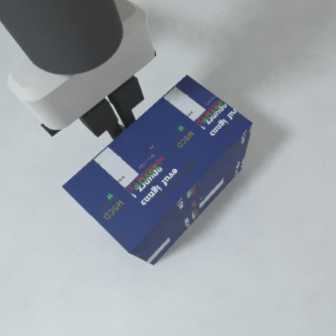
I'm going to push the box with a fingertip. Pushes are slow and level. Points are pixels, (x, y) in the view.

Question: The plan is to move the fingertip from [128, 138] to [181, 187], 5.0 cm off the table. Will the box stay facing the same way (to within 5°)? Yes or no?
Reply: Yes
